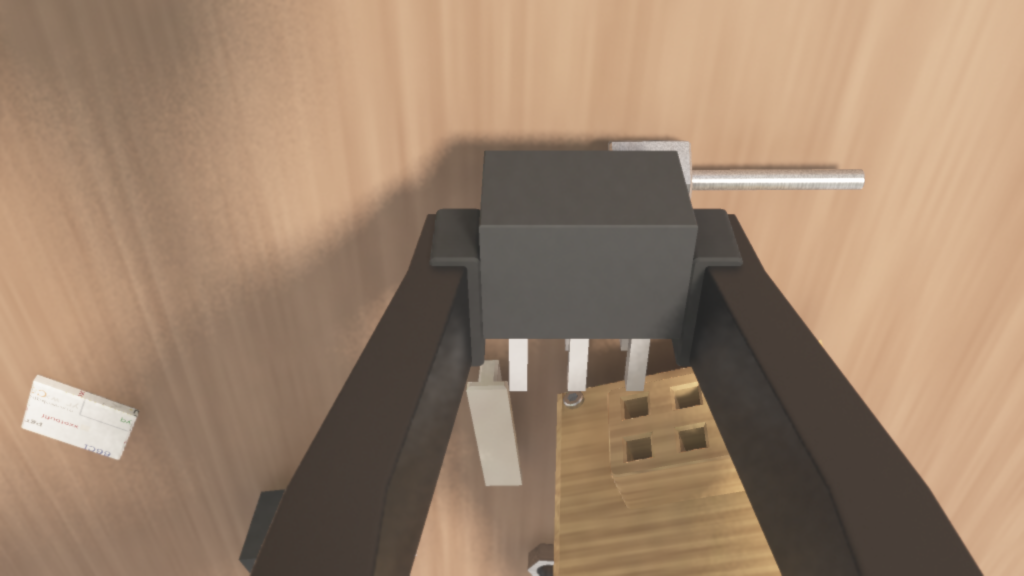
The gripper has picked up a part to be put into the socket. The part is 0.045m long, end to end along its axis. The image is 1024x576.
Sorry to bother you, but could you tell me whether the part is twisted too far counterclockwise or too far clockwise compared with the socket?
Counterclockwise
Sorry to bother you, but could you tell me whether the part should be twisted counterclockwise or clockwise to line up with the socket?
Clockwise
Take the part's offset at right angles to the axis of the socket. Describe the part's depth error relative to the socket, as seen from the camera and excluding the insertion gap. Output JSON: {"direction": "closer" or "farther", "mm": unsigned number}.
{"direction": "farther", "mm": 5}
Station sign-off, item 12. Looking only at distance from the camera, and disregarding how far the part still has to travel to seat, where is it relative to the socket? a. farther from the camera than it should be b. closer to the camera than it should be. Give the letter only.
a
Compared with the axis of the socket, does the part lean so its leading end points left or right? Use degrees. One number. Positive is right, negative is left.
-20
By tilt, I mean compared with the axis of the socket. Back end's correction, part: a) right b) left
b
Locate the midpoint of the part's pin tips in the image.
(574, 364)
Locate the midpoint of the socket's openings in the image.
(688, 416)
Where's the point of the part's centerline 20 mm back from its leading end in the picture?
(578, 292)
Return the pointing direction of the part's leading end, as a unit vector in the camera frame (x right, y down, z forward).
[0.00, 0.77, 0.63]
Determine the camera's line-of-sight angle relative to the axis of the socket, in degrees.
40
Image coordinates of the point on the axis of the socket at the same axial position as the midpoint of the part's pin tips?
(663, 346)
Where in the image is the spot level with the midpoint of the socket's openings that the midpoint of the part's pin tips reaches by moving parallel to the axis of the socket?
(605, 430)
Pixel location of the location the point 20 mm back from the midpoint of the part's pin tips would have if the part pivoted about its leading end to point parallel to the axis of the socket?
(543, 297)
